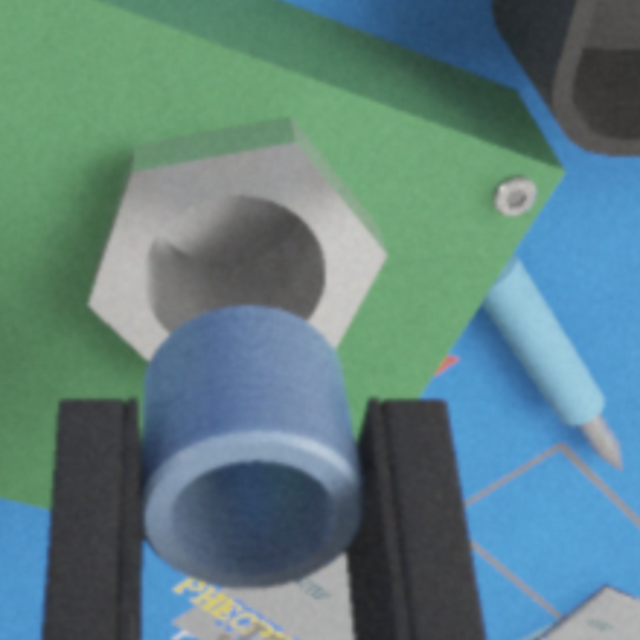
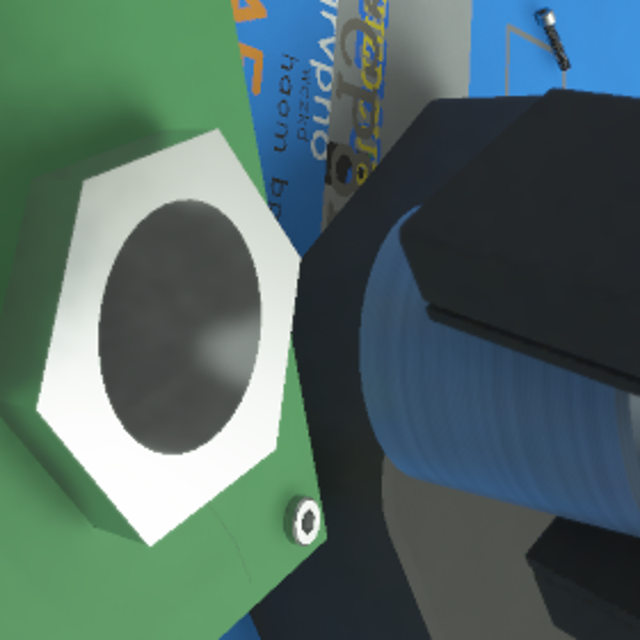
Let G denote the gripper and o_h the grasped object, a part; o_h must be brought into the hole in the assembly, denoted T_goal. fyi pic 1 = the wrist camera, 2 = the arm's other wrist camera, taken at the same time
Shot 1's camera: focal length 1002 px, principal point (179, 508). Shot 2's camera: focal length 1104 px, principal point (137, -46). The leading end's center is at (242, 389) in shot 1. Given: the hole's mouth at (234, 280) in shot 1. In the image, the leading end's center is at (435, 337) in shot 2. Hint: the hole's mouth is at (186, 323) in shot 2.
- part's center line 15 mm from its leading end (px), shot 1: (248, 472)
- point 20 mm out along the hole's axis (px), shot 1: (240, 360)
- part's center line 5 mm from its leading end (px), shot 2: (484, 345)
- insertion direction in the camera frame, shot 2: [-0.71, 0.12, 0.69]
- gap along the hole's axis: 29.8 mm
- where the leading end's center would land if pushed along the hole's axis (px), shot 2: (197, 306)
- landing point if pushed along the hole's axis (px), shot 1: (233, 265)
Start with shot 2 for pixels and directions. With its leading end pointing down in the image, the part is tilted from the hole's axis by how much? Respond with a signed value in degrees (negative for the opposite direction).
-1
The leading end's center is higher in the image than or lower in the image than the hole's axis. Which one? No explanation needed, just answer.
higher
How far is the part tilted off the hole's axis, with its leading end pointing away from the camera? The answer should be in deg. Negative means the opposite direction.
1
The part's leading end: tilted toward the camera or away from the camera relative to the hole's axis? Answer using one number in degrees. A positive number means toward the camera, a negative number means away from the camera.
-1
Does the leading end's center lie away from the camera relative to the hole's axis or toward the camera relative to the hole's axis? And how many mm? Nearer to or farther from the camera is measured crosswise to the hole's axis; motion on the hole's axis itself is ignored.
1.7 mm away
